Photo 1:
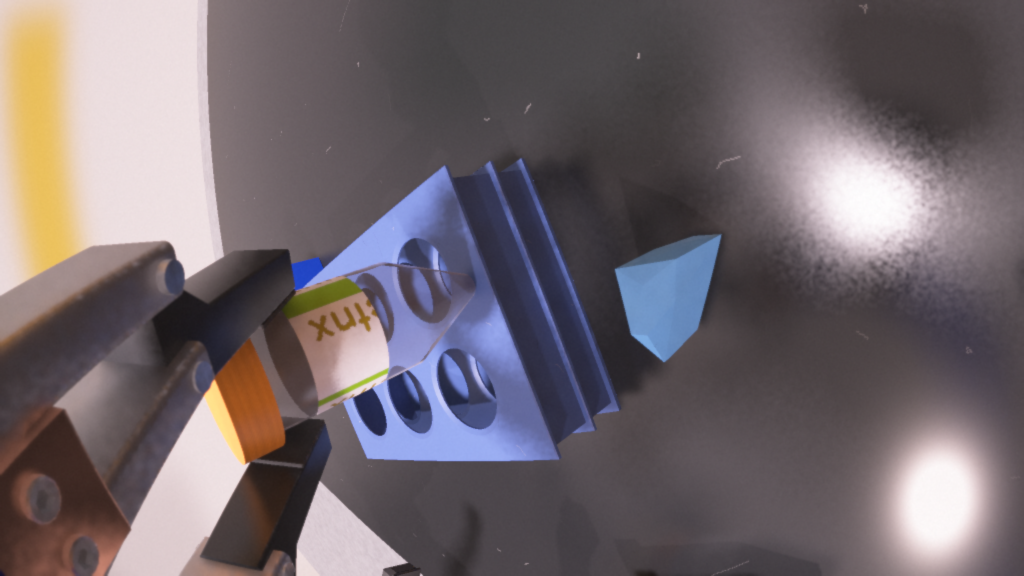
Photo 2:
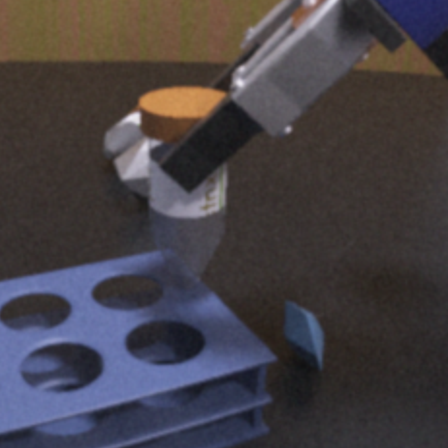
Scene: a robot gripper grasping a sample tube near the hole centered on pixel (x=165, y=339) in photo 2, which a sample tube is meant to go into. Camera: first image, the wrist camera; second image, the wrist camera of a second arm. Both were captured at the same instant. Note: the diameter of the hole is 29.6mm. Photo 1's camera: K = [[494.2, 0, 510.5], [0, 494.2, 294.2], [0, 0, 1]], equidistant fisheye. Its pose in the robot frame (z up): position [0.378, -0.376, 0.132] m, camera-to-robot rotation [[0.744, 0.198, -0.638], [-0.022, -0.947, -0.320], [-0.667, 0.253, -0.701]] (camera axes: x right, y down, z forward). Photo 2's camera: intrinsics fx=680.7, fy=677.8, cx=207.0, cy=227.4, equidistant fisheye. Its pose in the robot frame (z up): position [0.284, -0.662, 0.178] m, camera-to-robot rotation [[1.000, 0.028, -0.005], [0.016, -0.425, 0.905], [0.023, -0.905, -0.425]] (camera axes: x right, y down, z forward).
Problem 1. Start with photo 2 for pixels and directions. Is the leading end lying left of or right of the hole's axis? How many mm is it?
right, 8.5 mm
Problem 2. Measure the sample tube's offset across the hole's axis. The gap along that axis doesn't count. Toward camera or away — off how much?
38.0 mm away from the camera.
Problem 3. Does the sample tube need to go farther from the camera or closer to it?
Closer to the camera, by 38.0 mm.
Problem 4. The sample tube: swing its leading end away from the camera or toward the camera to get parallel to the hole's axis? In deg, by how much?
toward, 3 deg
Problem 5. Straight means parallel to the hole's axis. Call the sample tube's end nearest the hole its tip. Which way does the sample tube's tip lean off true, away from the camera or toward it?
Away
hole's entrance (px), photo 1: [463, 390]
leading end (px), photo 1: [467, 285]
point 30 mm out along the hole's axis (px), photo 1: [390, 426]
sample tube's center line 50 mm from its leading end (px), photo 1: [317, 347]
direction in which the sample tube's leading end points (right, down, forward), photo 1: [0.67, -0.31, 0.68]
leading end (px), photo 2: [186, 284]
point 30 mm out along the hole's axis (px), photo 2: [164, 267]
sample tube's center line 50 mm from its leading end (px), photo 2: [187, 173]
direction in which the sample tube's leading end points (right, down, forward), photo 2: [-0.02, 0.88, 0.48]
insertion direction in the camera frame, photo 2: [-0.02, 0.90, 0.43]
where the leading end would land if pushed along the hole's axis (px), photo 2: [186, 287]
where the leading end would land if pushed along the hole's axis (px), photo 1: [470, 284]
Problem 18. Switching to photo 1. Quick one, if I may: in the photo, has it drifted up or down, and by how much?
Up, 29.8 mm
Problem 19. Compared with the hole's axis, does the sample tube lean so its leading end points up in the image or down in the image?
up
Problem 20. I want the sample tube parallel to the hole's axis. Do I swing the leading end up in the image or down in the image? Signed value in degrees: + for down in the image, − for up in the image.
3
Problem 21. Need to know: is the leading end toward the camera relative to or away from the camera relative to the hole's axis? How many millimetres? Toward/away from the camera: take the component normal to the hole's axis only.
toward, 25.1 mm
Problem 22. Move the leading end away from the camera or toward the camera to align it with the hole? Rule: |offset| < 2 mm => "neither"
away
